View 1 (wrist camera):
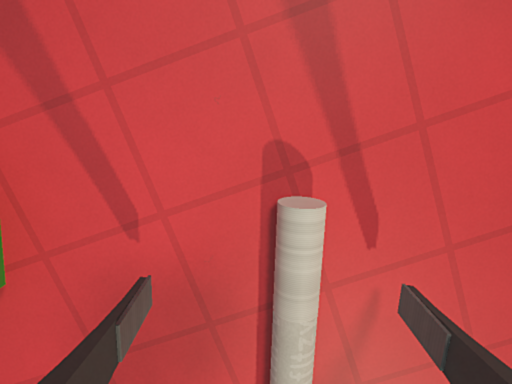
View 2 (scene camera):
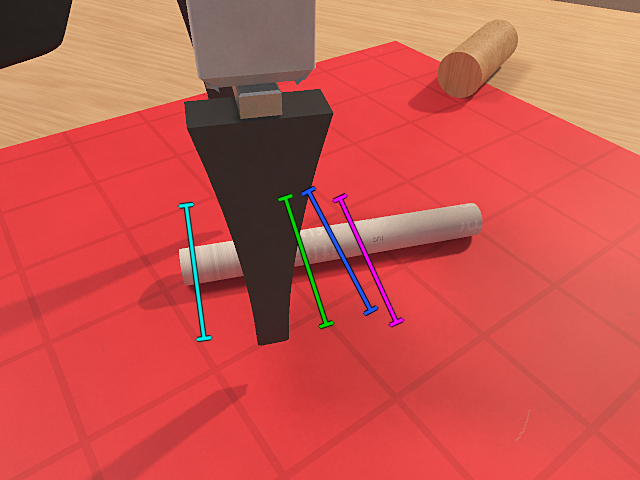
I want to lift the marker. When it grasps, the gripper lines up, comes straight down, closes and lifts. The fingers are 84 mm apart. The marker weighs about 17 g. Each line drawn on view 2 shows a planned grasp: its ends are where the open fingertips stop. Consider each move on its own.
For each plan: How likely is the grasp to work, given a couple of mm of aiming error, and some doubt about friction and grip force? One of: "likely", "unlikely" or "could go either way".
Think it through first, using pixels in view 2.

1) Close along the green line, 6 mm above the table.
Open fingertips: (285, 197) and (326, 324)
Way in: clear.
The fingers overlap it by 10 mm from their tips.
Width at the pads: 15 mm
Once gripped, the pads press on it head-on.
Weight: about 17 g
Center of mass: (336, 241), 17 mm horizontally from the middle of where it's gripped
The pads can hold that.
Answer: likely

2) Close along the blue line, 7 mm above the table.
Open fingertips: (308, 191) and (370, 310)
Way in: clear.
The fingers overlap it by 9 mm from their tips.
Width at the pads: 16 mm
Once gripped, the pads press on it head-on.
Weight: about 17 g
Center of mass: (336, 241), 0 mm horizontally from the middle of where it's gripped
The pads can hold that.
Answer: likely
